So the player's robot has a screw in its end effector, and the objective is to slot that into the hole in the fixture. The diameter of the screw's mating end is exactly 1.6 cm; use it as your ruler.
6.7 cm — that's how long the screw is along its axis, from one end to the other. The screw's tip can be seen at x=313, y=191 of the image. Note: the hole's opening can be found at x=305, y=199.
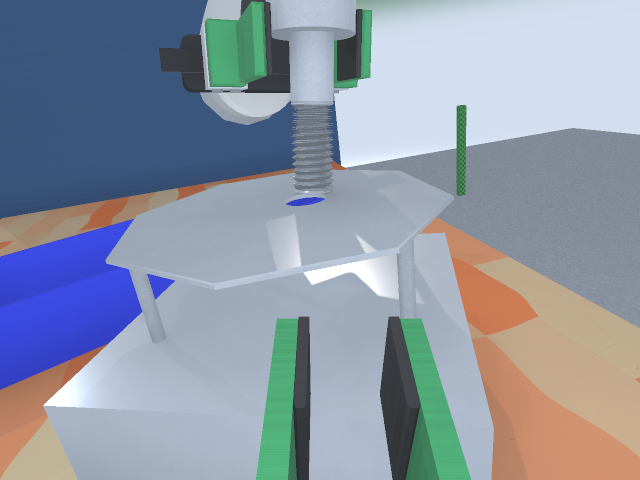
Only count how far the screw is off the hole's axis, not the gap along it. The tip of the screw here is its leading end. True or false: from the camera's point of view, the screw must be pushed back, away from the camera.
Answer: False

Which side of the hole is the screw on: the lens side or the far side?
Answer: the far side

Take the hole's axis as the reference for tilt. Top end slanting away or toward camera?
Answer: away

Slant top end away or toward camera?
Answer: toward

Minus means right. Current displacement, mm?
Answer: -3.5 mm

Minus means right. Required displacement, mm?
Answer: 3.5 mm

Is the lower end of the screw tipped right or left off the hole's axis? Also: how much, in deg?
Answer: Left, 7°

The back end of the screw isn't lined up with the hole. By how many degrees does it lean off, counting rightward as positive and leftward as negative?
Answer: +7°
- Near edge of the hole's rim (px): x=305, y=205
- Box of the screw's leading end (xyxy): [294, 187, 332, 194]
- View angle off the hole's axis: 75°
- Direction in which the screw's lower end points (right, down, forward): [0.01, 0.95, 0.31]
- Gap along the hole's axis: 1.8 mm
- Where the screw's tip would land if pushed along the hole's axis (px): x=313, y=195
